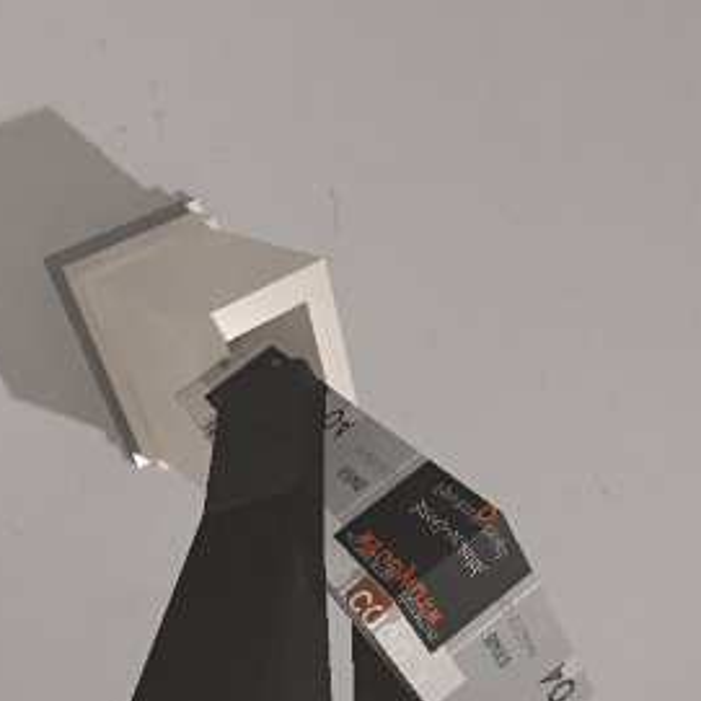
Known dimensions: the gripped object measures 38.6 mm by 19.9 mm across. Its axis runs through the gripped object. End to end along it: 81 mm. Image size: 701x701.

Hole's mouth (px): [290, 402]
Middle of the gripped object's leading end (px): [266, 436]
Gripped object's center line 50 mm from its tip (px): [378, 548]
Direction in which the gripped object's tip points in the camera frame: [-0.42, -0.43, 0.80]
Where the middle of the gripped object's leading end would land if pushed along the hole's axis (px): [240, 421]
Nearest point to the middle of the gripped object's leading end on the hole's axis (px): [316, 415]

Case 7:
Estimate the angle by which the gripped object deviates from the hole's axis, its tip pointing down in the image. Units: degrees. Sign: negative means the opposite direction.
-7

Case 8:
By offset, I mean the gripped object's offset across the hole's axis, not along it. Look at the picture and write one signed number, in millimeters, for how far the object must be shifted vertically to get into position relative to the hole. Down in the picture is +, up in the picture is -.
-8.9 mm

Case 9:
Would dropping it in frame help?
No

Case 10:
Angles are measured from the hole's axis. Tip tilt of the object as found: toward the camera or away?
As found, the tip is tilted 10° away from the camera.

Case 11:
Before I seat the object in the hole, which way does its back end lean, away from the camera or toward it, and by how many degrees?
Toward the camera, by 10 degrees.

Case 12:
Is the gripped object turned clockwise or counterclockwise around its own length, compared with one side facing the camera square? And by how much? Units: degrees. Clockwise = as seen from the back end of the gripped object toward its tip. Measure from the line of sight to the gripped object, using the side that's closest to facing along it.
Clockwise, 9 degrees

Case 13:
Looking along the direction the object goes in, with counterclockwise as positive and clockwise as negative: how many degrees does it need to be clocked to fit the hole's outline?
-15°

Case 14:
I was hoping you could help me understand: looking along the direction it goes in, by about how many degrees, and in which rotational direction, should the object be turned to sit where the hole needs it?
15° clockwise

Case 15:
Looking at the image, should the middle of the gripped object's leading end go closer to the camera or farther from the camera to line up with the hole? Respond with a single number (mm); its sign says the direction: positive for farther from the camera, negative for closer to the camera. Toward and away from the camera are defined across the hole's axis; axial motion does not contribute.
9.3

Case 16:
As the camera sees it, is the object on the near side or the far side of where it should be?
the near side
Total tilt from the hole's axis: 12 degrees
